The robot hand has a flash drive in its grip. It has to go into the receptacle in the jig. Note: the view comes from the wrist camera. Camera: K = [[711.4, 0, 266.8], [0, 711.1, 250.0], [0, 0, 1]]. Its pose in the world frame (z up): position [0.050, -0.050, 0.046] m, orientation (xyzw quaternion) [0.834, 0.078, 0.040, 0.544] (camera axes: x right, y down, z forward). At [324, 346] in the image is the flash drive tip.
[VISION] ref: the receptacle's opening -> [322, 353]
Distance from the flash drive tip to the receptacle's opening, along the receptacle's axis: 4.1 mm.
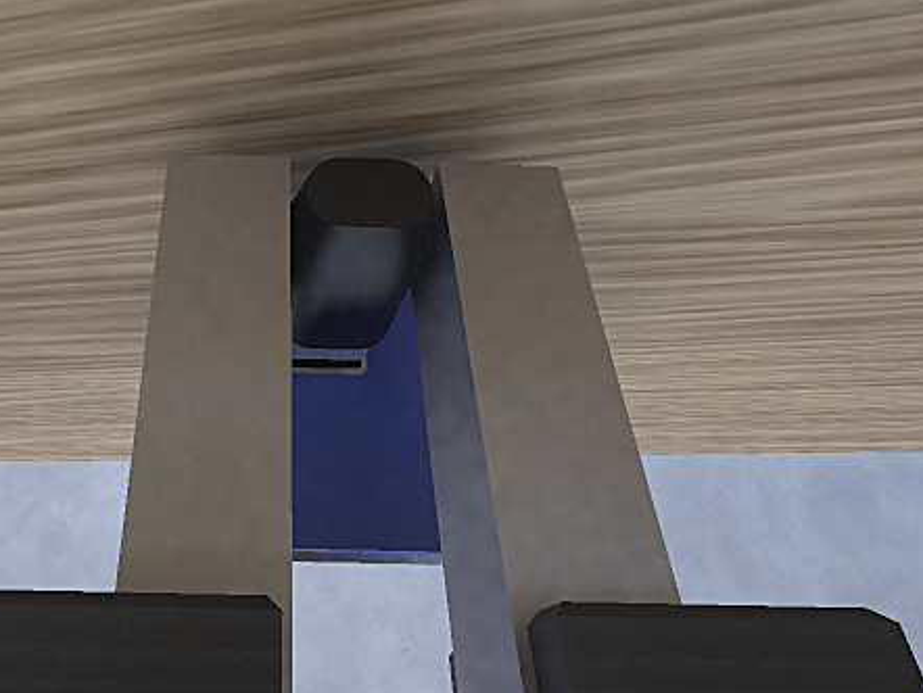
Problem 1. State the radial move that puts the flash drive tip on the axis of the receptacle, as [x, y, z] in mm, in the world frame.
[0.0, 0.0, 0.0]

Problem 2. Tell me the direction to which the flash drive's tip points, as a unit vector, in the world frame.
[0.15, -0.99, 0.07]

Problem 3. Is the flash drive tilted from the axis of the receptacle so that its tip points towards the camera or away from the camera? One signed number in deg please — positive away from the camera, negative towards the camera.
-4.1

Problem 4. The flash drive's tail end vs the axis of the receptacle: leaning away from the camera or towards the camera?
away

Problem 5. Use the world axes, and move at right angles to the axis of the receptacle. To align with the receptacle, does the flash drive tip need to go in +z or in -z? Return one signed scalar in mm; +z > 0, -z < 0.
0.0

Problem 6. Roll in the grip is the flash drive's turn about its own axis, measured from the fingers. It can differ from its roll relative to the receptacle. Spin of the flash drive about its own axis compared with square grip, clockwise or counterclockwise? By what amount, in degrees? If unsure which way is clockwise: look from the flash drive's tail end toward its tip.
0.0°

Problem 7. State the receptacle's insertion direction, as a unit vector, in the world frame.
[0.16, -0.99, 0.00]

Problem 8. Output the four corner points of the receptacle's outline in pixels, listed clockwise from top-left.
[284, 338], [360, 339], [361, 369], [283, 367]

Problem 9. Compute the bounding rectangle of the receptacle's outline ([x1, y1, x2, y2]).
[283, 338, 361, 369]

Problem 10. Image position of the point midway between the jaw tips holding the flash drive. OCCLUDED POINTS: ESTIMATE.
[353, 208]

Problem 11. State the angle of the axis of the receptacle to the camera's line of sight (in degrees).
16.3°

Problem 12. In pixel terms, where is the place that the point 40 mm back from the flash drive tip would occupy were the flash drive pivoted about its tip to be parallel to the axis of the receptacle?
[357, 237]

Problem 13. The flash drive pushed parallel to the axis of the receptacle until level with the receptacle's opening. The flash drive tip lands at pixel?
[322, 353]
